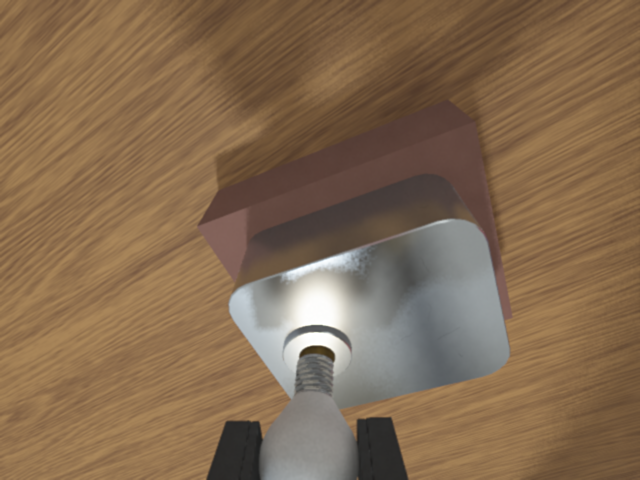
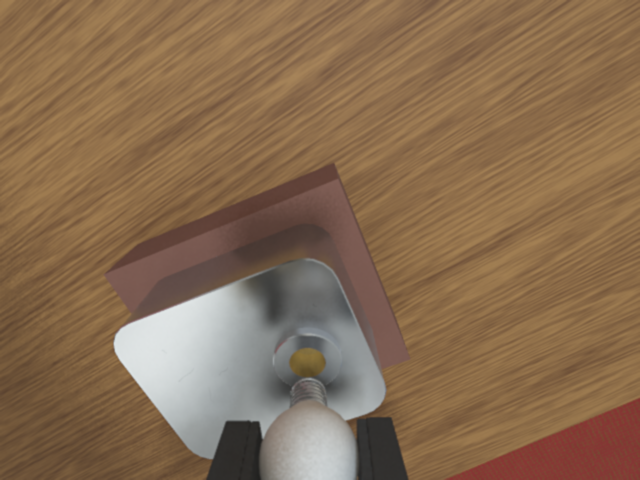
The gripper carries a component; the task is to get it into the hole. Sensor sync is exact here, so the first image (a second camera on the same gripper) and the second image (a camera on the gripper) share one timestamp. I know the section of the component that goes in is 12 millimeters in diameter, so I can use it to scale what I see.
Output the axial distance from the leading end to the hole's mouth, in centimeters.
0.7 cm

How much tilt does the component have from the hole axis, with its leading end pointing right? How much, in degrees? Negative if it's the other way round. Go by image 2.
-1

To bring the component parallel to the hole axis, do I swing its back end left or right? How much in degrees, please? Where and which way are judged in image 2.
Left, 1°

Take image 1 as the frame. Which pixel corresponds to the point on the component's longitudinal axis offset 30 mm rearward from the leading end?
(308, 470)

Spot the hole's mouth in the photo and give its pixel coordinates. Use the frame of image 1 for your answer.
(317, 357)

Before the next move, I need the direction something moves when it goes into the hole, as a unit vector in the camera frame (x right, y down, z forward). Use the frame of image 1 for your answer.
[0.02, -0.54, 0.84]

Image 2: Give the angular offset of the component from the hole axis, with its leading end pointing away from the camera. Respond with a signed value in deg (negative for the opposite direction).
+10

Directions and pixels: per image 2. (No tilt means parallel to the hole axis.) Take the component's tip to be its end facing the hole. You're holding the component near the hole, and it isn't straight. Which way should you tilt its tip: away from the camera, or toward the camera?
toward

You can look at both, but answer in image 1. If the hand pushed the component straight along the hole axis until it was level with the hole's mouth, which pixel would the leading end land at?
(316, 345)

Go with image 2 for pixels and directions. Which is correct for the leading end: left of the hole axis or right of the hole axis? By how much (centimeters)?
Right, 0.1 cm

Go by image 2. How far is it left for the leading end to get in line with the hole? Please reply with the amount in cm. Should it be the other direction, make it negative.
+0.1

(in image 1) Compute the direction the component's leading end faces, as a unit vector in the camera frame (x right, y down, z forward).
[0.05, -0.67, 0.74]

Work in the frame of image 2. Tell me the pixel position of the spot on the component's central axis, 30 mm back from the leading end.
(309, 466)

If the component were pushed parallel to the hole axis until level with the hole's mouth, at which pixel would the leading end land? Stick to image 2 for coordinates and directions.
(308, 376)

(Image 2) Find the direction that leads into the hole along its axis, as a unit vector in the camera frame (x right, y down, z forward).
[-0.01, -0.38, 0.92]

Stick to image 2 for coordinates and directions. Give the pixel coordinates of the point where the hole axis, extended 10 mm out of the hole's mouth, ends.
(306, 384)

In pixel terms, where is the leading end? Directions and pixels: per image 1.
(315, 363)

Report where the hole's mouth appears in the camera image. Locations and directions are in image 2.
(307, 362)

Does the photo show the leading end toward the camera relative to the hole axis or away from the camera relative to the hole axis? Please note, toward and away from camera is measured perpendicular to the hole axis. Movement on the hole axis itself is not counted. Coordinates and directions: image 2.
Away

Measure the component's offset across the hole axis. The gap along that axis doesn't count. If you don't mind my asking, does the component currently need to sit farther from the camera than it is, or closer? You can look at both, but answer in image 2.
closer

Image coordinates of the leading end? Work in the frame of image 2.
(308, 392)

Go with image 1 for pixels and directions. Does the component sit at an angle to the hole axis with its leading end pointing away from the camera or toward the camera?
Toward

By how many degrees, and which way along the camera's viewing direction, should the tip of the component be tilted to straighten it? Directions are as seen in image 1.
10° away from the camera
